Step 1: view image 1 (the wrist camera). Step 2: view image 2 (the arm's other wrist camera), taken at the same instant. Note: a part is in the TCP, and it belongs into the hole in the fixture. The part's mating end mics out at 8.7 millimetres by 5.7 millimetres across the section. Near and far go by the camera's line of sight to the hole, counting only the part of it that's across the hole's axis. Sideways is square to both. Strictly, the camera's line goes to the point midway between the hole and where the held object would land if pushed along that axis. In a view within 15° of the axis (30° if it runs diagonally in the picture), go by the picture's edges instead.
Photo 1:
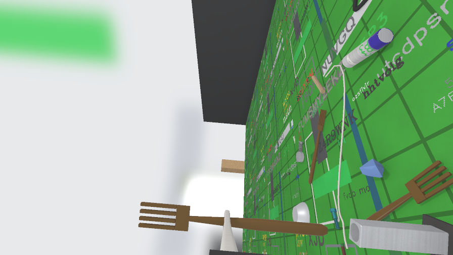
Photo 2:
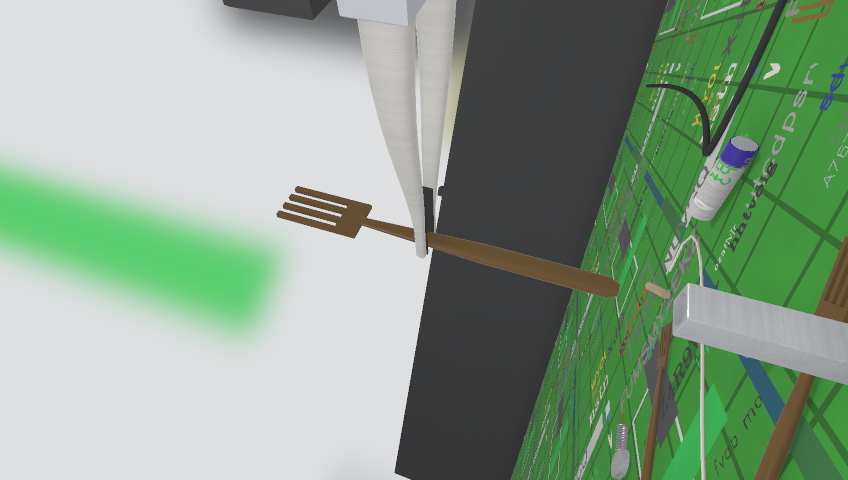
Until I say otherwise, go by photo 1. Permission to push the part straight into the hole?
Yes. It's lined up and straight, so slide it straight in.

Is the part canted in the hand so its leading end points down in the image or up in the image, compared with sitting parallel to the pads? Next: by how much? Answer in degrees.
0 degrees

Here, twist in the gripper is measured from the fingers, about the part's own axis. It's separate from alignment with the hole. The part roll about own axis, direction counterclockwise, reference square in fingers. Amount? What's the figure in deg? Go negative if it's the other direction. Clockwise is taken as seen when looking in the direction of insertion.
2

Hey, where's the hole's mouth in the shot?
[354, 232]

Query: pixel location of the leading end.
[326, 230]

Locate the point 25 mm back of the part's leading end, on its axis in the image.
[294, 227]

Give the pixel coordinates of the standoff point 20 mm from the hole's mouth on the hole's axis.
[328, 230]

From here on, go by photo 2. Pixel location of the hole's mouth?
[679, 308]

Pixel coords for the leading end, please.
[618, 290]

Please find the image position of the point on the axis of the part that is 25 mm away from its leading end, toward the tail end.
[551, 272]

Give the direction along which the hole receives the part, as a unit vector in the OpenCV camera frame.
[0.94, 0.26, -0.23]

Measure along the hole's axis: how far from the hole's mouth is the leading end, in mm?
22.3 mm

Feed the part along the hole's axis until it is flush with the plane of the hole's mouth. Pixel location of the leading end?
[681, 307]

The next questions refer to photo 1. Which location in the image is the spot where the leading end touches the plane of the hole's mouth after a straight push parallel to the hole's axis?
[355, 232]
